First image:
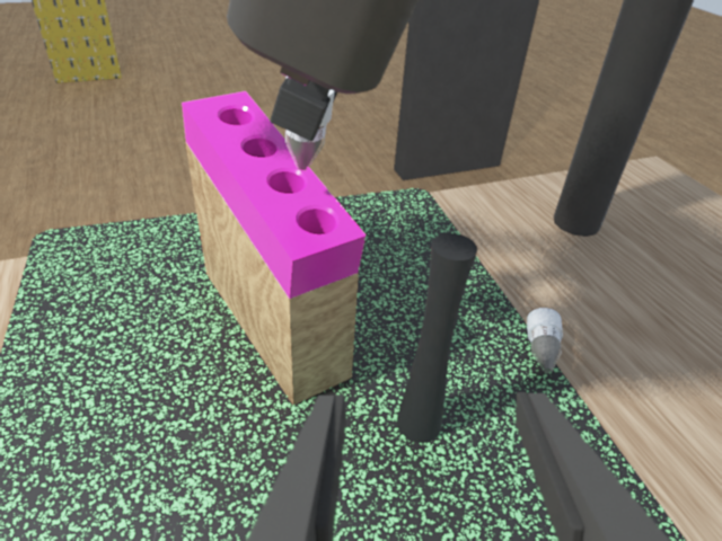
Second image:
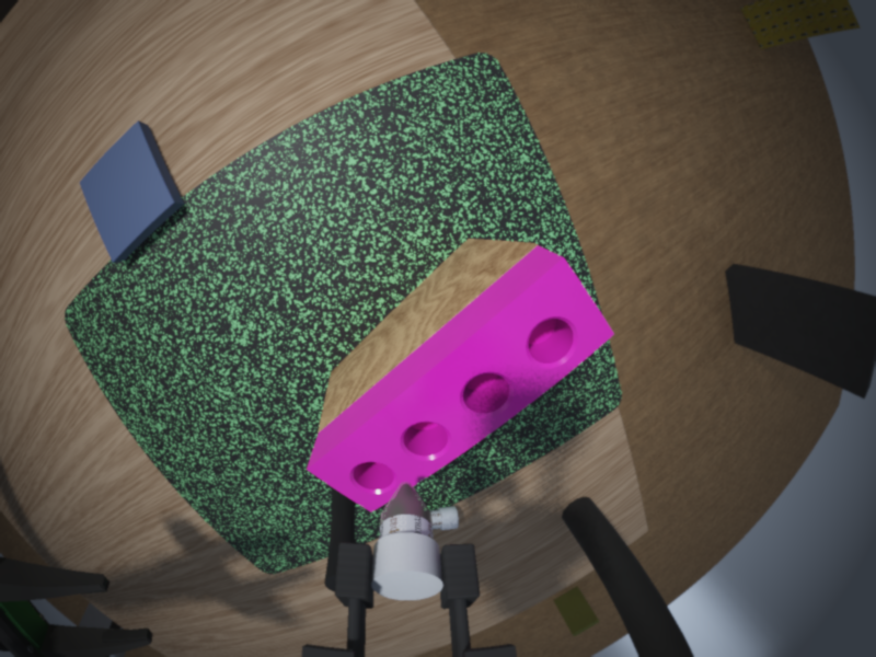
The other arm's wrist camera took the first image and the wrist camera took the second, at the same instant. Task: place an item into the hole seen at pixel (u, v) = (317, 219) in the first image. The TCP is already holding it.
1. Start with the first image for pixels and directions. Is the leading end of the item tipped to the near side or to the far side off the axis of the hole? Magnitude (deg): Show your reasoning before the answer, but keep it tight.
If it were straight, the item would be seen about 52° from end-on
It's seen about 52° from end-on
Its tail end leans 52 - 52 = 0°
Final answer: 0°
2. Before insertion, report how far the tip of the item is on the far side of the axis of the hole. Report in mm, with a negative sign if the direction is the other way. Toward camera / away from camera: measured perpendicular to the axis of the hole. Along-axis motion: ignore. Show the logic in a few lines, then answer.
The first image: leading end at [302, 169], hole at [317, 219]
The second image: leading end at [405, 485], hole at [373, 478]
Let g be the gap along the axis, d the offset away from the first image's camera, and s the offset to the right in the first image
s ≈ -10.2 mm
In the first image it looks 24.5 mm out along the axis: 0.74 g + 0.68 d + 0.02 s = 24.5
In the second image it looks 13.6 mm across the axis (right is positive): 0.94 d + 0.33 s = 13.6
Solving: g = 16.8 mm, d = 18.0 mm
Final answer: +18.0
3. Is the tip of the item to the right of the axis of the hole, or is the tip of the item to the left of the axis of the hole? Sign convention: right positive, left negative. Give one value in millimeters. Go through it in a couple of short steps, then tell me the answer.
Leading end at [302, 169], hole at [317, 219]
Gap along the axis ≈ 16.9 mm
Pushed straight in, it lands at [300, 194]
Its miss has a component of 19.5 px left
Scale that way ≈ 1.92 px/mm
Offset = 19.5 / 1.92 = 10.2 mm
Final answer: -10.2
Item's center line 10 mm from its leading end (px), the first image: [303, 153]
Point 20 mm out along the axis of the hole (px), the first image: [321, 189]
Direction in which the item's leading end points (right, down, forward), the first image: [-0.14, 0.68, 0.72]
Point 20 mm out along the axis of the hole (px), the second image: [370, 510]
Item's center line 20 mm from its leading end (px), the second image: [406, 523]
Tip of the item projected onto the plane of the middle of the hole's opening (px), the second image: [405, 458]
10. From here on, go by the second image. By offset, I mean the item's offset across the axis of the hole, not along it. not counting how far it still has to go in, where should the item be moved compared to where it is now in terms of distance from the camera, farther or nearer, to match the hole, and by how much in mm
farther, 14.8 mm
